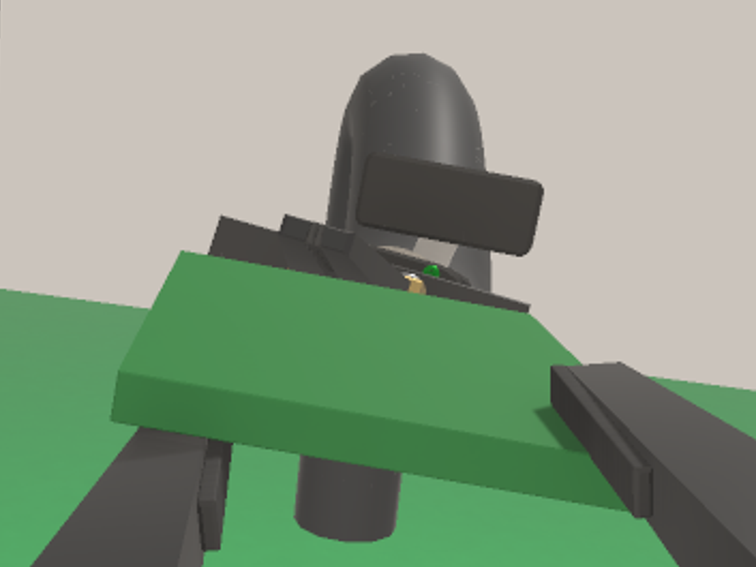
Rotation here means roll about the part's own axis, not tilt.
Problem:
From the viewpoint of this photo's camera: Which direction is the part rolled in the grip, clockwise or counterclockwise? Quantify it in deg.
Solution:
Clockwise, 15°
